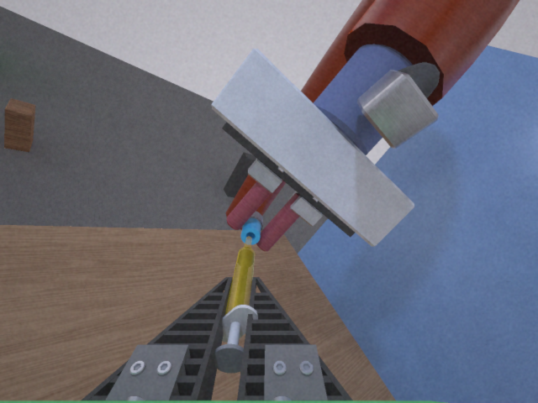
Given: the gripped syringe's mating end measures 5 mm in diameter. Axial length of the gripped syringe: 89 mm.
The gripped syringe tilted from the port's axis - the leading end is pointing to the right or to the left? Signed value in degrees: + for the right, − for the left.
0
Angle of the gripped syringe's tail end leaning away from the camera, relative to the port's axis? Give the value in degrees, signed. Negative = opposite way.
0
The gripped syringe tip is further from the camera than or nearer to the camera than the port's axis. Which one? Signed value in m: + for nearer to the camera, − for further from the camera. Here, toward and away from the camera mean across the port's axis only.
0.0041
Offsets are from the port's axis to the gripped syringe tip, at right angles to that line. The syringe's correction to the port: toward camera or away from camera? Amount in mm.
Away from camera, 4.1 mm.
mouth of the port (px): (250, 236)
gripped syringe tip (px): (248, 238)
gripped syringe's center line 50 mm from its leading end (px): (241, 285)
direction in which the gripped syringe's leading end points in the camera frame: [-0.01, -0.34, 0.94]
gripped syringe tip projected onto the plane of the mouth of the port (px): (250, 231)
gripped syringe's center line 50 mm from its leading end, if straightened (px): (241, 286)
